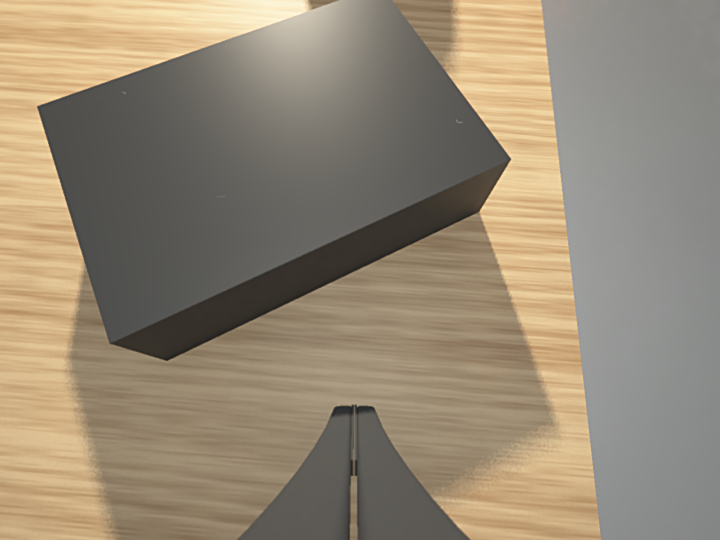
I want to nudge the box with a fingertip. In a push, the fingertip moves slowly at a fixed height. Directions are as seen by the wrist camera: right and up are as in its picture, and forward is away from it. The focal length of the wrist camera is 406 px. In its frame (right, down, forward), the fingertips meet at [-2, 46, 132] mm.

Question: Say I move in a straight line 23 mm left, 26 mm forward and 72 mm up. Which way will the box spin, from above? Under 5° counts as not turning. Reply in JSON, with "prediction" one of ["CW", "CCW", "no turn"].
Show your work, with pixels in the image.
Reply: The push goes from [354, 411] to [294, 204].
In the image, it goes mostly up.
The center of mass is at [279, 164]. Projected to the push's height, it's at [282, 175].
The push's line passes through the center of mass.
Pushing up, through the center of mass, slides it with almost no turn.
Answer: {"prediction": "no turn"}

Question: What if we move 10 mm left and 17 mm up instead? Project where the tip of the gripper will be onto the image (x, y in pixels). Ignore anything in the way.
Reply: [322, 359]
